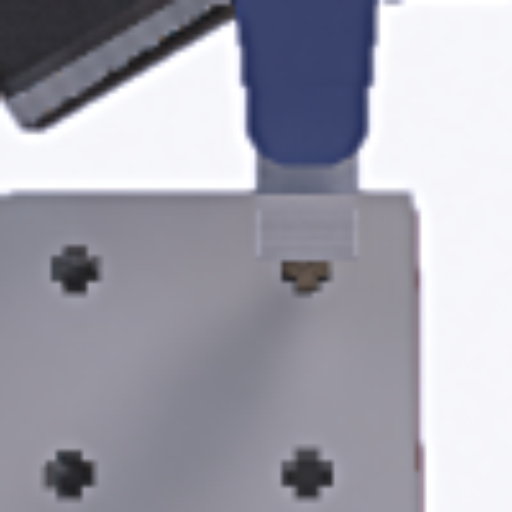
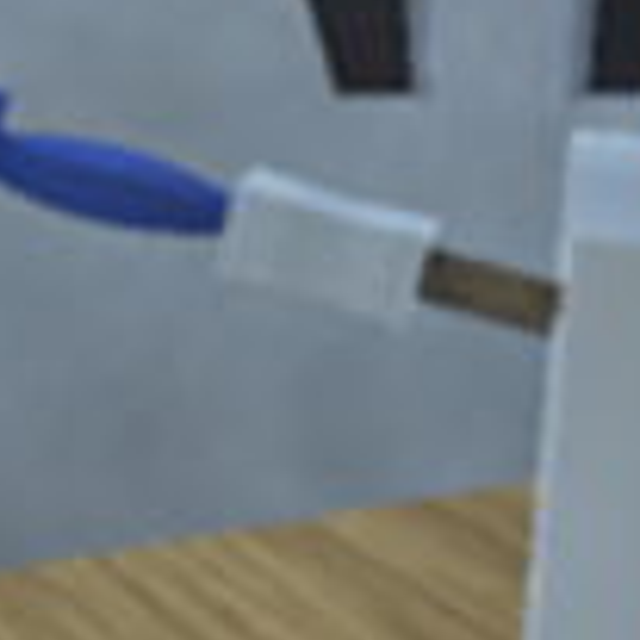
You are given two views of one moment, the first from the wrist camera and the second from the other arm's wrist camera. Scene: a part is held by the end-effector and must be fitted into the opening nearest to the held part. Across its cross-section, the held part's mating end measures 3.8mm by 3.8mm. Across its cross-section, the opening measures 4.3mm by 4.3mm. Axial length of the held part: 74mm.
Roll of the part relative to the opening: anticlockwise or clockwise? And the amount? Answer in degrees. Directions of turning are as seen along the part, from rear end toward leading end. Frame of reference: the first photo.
Unclear from this view: probably between 4° clockwise and 25° anticlockwise. I'd look again from closer, or from another side.
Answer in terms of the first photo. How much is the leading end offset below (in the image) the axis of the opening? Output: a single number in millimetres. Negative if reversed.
0.0
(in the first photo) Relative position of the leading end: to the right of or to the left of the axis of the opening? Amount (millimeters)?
0.0 mm
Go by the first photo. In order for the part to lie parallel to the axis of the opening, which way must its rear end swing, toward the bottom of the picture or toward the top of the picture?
Down
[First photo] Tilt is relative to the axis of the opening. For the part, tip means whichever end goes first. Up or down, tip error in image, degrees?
Down 11°
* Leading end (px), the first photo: (307, 268)
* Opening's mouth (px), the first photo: (307, 269)
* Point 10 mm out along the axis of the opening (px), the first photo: (306, 247)
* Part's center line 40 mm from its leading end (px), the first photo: (307, 66)
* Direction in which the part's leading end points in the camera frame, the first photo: [0.00, 0.43, 0.90]
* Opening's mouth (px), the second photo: (563, 311)
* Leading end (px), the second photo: (557, 311)
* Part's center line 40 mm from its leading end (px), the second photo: (29, 160)
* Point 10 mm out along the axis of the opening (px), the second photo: (427, 298)
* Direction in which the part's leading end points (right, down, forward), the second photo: [0.96, 0.27, 0.00]
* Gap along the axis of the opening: 0.4 mm
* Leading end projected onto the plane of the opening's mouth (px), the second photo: (563, 311)
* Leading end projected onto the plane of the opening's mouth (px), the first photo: (307, 269)
